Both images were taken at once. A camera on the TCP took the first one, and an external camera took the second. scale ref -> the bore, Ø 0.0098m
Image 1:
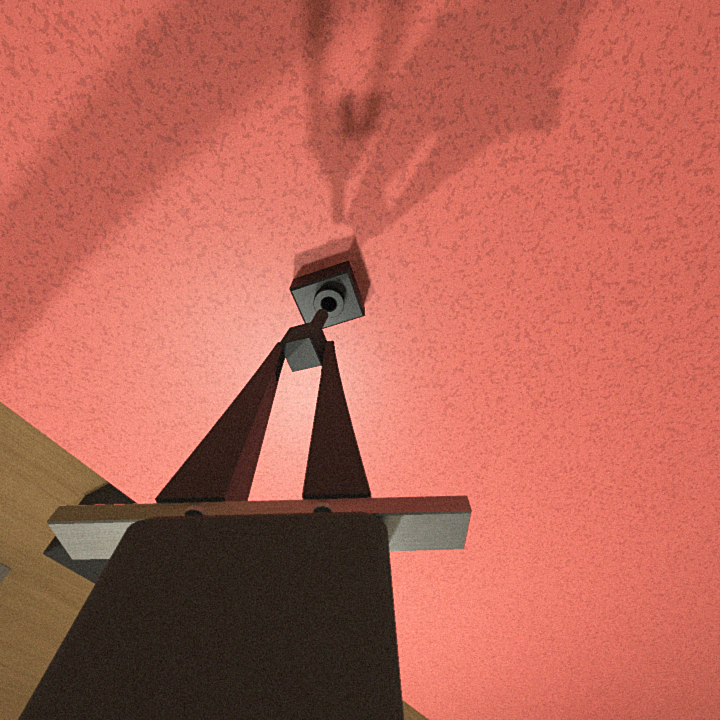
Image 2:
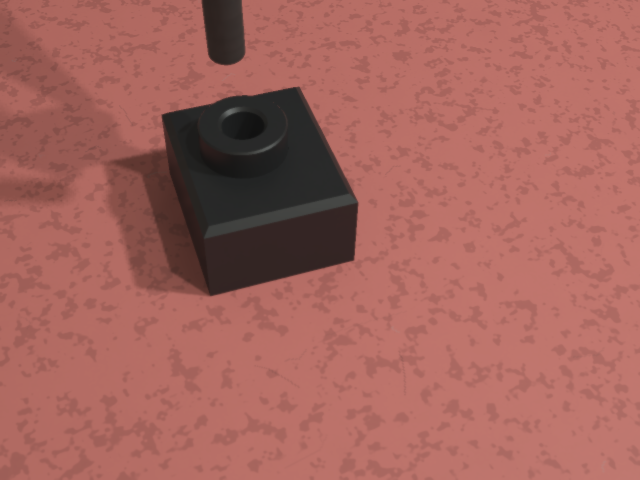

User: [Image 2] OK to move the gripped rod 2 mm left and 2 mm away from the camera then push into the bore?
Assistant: No. That move goes the wrong way. Swing the gripped rod's tail end 8° away from the camera, pivoting on its tip. Move the gripped rod 2 mm right and 2 mm away from the camera. Then guide it straight in.
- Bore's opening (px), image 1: (328, 304)
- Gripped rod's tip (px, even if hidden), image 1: (322, 314)
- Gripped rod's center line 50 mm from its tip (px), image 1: (300, 354)
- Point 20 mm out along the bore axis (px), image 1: (327, 316)
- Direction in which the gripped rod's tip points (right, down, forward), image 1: [0.13, -0.50, 0.85]
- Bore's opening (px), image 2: (242, 122)
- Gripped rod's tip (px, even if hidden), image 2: (227, 53)
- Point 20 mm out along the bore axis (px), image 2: (238, 50)
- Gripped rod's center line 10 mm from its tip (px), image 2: (223, 17)
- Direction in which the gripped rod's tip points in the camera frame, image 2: [-0.01, 0.55, 0.84]
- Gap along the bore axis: 21 mm
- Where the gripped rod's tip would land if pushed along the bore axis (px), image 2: (232, 130)
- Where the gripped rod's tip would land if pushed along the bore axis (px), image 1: (324, 301)
